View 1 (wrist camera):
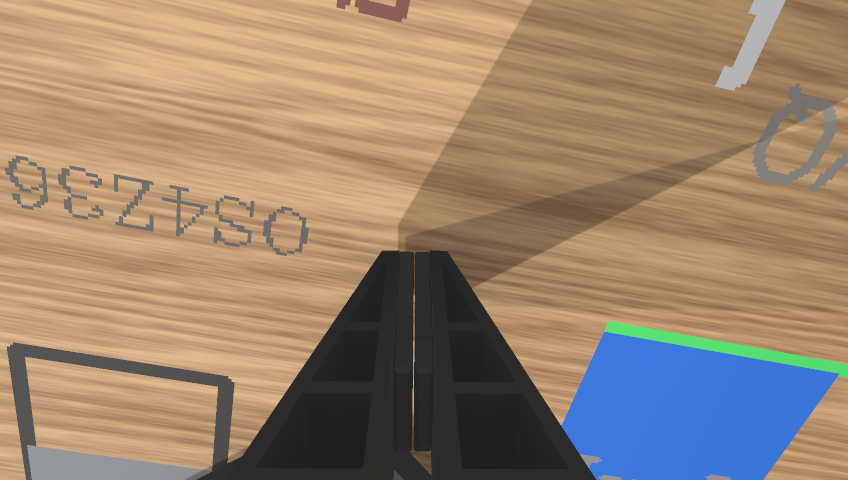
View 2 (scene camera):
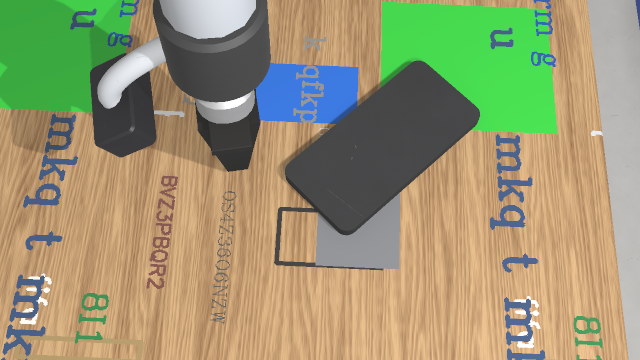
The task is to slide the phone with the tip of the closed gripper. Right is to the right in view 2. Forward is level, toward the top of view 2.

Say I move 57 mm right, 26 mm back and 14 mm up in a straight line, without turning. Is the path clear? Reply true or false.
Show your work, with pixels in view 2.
Path of the gripper's tip: (237, 163) to (316, 188)
Height above the table: 4 mm to 18 mm
Nothing is in the way.
Answer: true
